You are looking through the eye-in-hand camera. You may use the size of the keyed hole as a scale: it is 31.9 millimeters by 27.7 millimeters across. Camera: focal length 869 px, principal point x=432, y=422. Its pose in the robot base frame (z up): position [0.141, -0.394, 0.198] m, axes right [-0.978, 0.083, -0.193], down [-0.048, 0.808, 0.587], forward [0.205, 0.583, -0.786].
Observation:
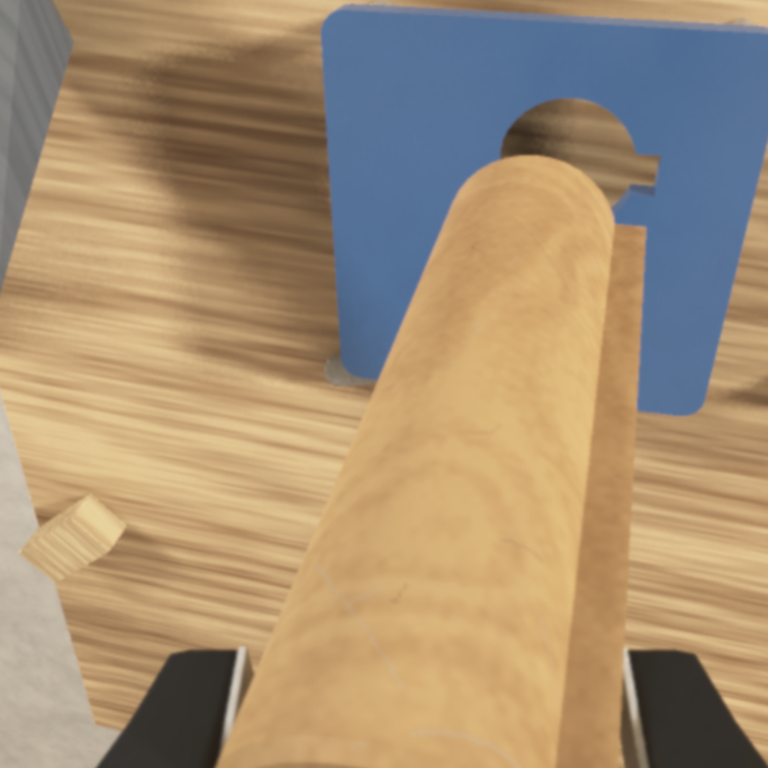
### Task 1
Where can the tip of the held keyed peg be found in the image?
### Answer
x=531, y=232
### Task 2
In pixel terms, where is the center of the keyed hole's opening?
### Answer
x=565, y=169
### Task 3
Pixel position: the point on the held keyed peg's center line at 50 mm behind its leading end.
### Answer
x=477, y=440
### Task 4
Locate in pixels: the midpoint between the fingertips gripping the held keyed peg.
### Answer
x=432, y=662
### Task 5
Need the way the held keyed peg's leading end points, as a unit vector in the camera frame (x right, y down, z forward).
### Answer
[0.21, -0.64, 0.74]
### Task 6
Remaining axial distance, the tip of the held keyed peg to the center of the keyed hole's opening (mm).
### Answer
42.8 mm
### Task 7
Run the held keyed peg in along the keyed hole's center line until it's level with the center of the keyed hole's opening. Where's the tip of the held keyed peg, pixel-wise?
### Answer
x=553, y=141
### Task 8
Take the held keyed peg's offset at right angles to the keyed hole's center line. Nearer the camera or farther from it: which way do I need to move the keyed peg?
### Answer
Farther from it.
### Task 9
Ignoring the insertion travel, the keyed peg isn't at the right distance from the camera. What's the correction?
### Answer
Move it farther from the camera.
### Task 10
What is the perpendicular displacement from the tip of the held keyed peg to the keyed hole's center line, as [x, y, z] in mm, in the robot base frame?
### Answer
[-2.3, 5.5, 0.0]
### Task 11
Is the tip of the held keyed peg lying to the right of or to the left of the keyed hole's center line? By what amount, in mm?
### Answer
left, 3.5 mm
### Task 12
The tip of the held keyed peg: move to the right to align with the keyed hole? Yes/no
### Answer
yes
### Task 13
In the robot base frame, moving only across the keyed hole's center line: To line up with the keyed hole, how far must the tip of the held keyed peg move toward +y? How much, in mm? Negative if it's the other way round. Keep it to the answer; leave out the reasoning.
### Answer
5.5
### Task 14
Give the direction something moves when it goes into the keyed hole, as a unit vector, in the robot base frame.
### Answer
[0.00, 0.00, -1.00]
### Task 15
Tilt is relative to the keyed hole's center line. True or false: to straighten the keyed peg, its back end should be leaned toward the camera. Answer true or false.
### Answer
true
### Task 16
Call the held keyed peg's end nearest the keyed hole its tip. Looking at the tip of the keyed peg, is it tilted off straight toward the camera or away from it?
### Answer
Toward
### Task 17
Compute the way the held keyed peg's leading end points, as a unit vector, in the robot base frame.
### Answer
[-0.02, -0.07, -1.00]
